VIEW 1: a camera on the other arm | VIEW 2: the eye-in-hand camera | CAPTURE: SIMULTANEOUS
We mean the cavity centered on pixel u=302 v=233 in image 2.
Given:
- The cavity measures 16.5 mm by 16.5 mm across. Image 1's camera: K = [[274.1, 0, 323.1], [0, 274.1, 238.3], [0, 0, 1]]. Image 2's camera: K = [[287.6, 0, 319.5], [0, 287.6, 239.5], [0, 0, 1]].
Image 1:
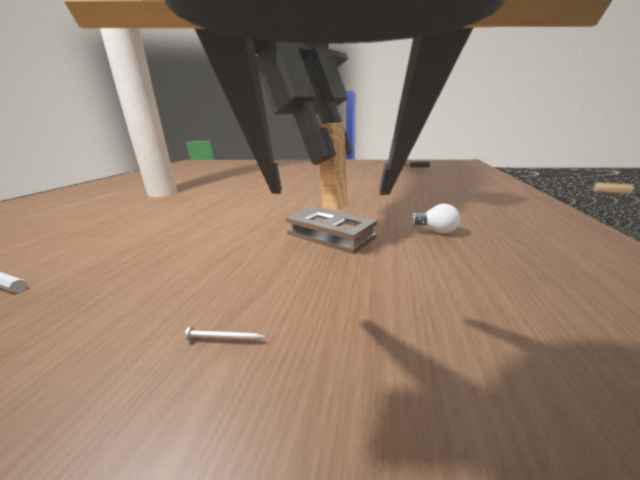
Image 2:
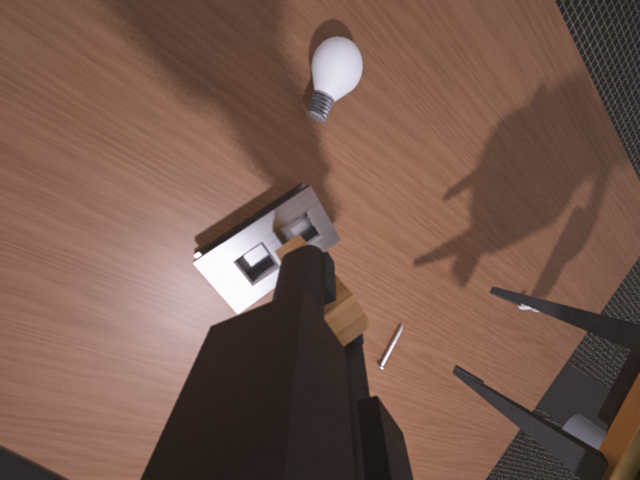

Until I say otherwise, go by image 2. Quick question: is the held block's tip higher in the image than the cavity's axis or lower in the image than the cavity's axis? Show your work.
Tip at [294, 253], cavity at [302, 233]
Gap along the axis ≈ 13.0 mm
Pushed straight in, it lands at [287, 246]
Its miss has a component of 11.5 px toward the bottom of the picture
Scale that way ≈ 1.66 px/mm
Offset = 11.5 / 1.66 = 6.9 mm
Answer: lower
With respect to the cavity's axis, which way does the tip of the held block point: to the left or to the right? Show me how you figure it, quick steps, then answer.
Tip at [294, 253]
50 mm back along its center line: [326, 299]
If it were straight, that would be at [331, 295]
The difference has a component of 5.0 px to the left
At about 2.48 px/mm, that's 5.0 / 2.48 = 2.0 mm
Its back end leans asin(2.0 / 50) = 2° that way, so its tip points to the right
Answer: right
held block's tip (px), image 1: [335, 207]
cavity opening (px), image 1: [347, 223]
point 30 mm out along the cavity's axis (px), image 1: [347, 189]
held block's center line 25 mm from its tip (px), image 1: [333, 178]
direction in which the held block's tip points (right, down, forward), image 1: [0.07, 0.92, 0.38]
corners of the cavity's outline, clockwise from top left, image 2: [283, 229], [307, 213], [320, 236], [298, 251]
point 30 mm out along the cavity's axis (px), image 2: [322, 248]
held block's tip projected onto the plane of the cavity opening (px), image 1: [335, 221]
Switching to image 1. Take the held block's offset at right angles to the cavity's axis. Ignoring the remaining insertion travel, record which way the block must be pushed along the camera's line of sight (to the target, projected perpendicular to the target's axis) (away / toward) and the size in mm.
Toward, 5.3 mm
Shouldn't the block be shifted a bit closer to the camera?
Yes
